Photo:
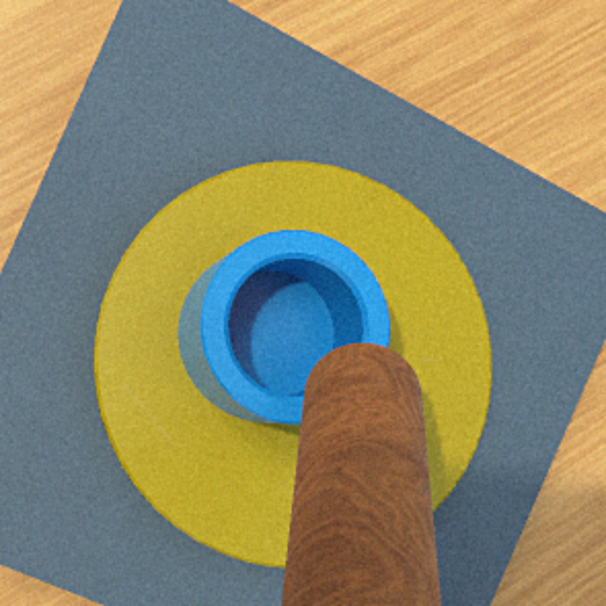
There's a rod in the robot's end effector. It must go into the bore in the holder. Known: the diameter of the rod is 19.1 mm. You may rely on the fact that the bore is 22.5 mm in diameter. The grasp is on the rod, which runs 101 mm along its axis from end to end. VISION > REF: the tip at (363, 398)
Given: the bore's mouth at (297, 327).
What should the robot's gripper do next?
Tilt the rod's rear end 14 degrees to the right and 23 degrees toward the top of the picture, pivoting on its tip. Move the rod 9.4 mm to the left and 11.5 mm toward the top of the picture. Then slide it straight in.

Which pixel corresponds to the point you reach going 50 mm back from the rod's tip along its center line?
(361, 546)

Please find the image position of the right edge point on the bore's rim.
(364, 328)

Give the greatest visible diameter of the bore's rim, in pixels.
140 px

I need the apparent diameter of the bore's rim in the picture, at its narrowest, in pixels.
133 px

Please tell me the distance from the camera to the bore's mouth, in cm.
22.4 cm

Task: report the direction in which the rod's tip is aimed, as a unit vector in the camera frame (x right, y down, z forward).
[-0.04, -0.48, 0.88]

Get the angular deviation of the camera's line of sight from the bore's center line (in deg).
12 degrees

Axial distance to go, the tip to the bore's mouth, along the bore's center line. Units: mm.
Can't tell exactly from nearly end-on: about 0 to 24 mm. A look from the side would help.

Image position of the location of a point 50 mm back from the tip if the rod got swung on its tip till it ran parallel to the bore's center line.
(461, 397)

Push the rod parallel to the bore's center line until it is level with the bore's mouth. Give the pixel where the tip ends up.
(354, 398)
